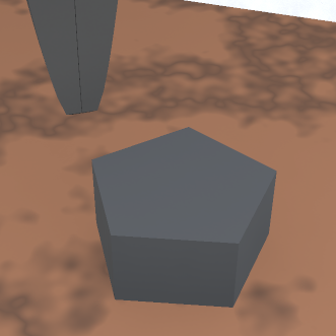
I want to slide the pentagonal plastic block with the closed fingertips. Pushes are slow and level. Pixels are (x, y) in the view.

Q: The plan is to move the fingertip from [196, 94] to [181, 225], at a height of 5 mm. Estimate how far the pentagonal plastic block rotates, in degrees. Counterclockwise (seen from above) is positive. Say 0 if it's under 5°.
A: 0
